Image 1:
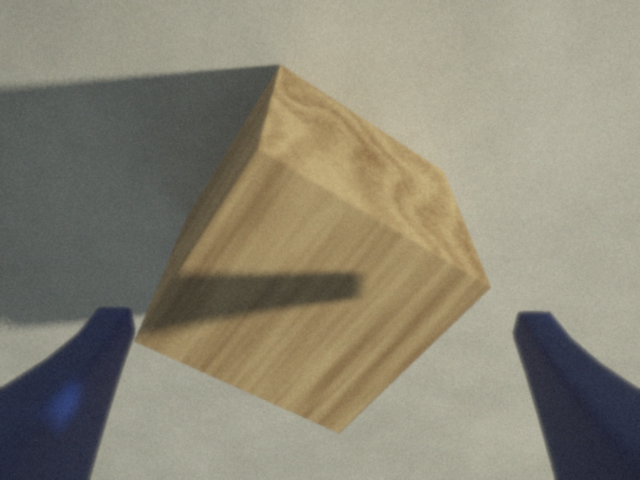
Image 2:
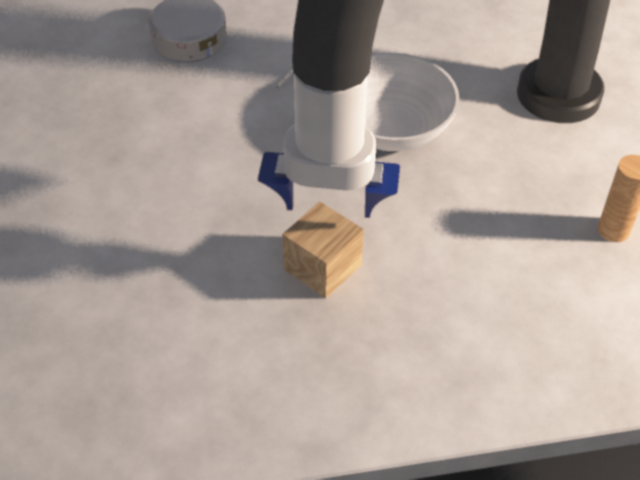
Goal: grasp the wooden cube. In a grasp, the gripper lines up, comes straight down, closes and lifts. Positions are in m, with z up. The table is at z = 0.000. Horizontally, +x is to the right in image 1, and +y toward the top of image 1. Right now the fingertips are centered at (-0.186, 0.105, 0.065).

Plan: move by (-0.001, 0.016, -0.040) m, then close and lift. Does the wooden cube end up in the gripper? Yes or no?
No
